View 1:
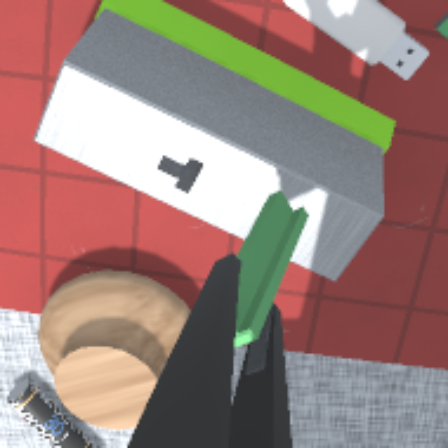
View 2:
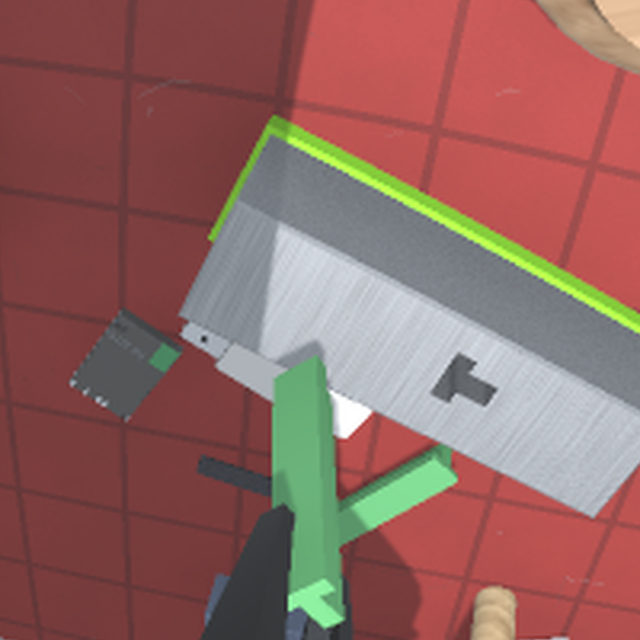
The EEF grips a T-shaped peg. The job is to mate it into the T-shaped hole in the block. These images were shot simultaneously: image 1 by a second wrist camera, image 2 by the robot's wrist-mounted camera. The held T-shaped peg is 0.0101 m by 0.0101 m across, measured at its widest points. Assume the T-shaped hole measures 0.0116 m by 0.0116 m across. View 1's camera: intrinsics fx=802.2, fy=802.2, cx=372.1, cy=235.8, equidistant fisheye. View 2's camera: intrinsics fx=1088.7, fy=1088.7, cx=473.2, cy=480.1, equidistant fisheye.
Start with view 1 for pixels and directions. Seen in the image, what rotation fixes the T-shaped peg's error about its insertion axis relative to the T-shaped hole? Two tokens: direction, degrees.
anticlockwise 30
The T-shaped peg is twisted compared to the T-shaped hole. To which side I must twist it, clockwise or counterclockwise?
Counterclockwise
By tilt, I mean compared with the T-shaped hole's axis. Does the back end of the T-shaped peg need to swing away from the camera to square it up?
Yes
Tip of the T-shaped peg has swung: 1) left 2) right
2
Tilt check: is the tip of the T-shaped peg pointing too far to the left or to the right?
right
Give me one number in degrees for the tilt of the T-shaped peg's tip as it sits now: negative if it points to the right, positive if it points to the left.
-9°
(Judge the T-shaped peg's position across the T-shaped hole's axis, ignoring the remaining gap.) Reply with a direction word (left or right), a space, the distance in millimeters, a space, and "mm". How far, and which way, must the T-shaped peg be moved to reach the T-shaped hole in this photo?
left 31.5 mm
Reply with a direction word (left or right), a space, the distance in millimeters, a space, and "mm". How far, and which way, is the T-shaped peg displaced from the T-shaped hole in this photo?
right 31.5 mm
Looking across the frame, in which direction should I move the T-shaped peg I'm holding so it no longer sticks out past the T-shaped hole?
To the left.
